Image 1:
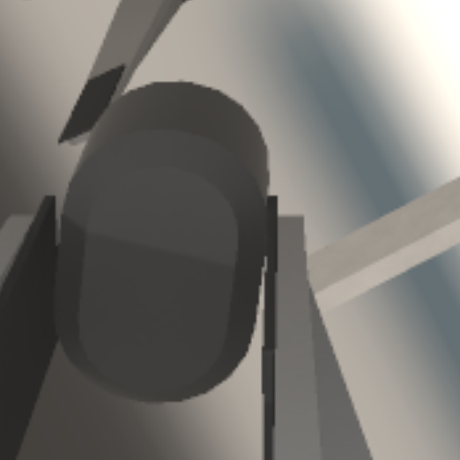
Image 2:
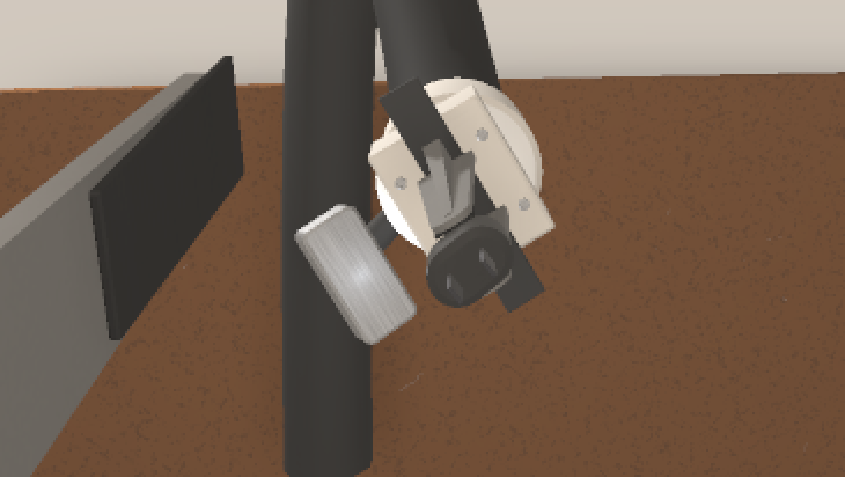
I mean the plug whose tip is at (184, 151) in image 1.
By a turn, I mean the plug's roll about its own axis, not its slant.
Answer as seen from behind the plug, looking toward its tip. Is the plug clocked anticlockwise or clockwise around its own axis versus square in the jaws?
Clockwise
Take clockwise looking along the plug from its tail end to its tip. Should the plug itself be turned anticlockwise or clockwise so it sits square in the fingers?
Anticlockwise
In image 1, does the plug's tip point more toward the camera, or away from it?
Away
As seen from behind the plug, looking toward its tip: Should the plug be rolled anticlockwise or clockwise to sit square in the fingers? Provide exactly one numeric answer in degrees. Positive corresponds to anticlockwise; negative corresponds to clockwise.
+7.5
